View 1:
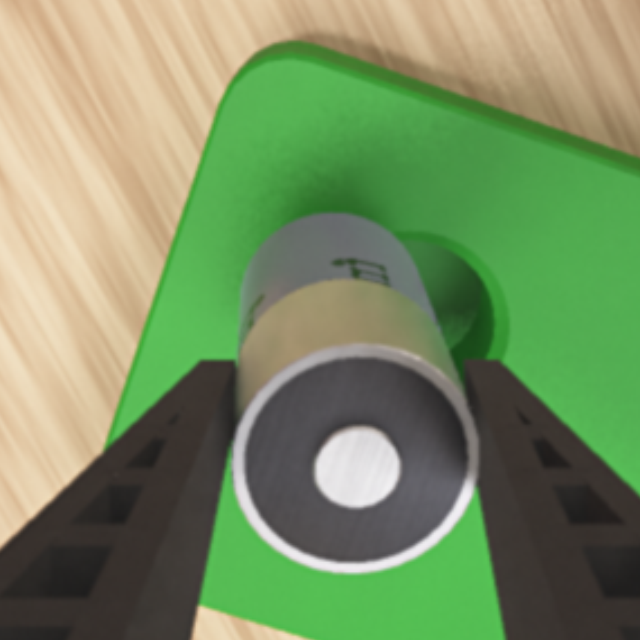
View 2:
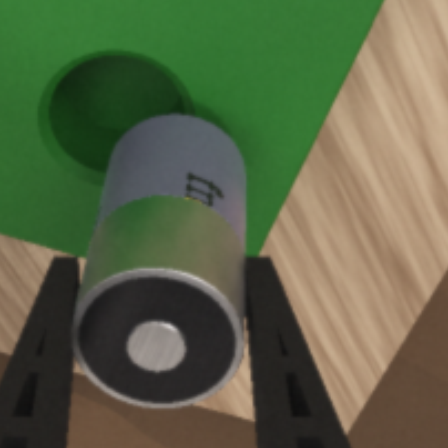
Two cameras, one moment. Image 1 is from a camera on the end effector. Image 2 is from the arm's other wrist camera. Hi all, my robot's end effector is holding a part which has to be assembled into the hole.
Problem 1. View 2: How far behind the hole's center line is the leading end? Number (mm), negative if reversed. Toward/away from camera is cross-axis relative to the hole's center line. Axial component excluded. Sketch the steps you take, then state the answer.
View 2: leading end at (176, 175), hole at (116, 121)
View 1: leading end at (331, 299), hole at (409, 328)
Let g be the gap along the axis, d the offset away from view 2's camera, and s the offset to the right in view 2
s ≈ 12.0 mm
In view 2 it looks 8.9 mm out along the axis: 0.49 g + 0.87 d - 0.05 s = 8.9
In view 1 it looks -6.1 mm out along the axis: 0.32 g - 0.92 d - 0.22 s = -6.1
Solving: g = 7.9 mm, d = 6.5 mm
=> 6.5

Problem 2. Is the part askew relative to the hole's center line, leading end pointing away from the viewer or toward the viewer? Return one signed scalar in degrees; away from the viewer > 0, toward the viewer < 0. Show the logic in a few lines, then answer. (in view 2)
If it were straight, the part would be seen about 32° from end-on
It's seen about 30° from end-on
Its back end leans 32 - 30 = 2° toward the viewer, so its leading end points away from the viewer
=> 2

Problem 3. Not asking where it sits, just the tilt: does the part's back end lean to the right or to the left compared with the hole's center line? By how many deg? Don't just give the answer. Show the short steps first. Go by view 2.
Leading end at (176, 175)
50 mm back along its center line: (156, 342)
If it were straight, that would be at (176, 354)
The difference has a component of 20.3 px to the left
At about 6.75 px/mm, that's 20.3 / 6.75 = 3.0 mm
Its back end leans asin(3.0 / 50) = 3° that way, so its leading end points to the right
=> 3° left
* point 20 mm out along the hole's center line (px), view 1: (417, 376)
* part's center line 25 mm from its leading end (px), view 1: (341, 367)
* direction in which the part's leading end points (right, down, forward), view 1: [-0.07, -0.24, 0.97]
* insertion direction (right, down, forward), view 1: [-0.01, -0.20, 0.98]
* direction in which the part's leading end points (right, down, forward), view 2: [0.07, -0.46, 0.89]
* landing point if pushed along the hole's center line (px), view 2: (177, 153)
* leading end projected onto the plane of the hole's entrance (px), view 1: (331, 283)

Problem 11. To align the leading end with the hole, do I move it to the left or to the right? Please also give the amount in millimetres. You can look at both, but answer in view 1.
11.0 mm right
